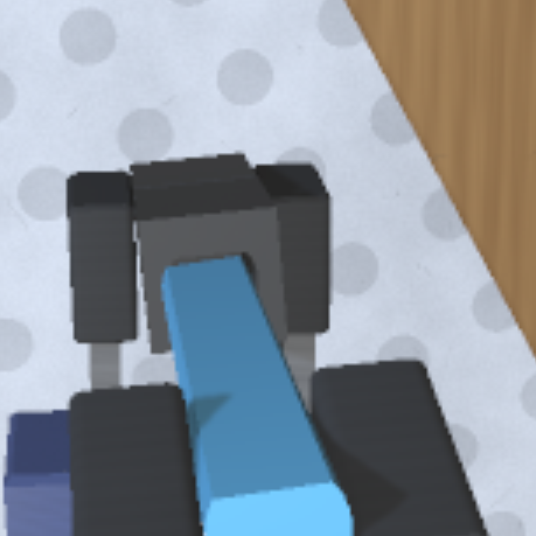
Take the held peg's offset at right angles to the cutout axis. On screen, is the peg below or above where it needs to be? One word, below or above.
above

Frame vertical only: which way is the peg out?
Toward the top

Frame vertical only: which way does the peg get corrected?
Toward the bottom

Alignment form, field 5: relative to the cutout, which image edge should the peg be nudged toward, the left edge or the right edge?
Right edge
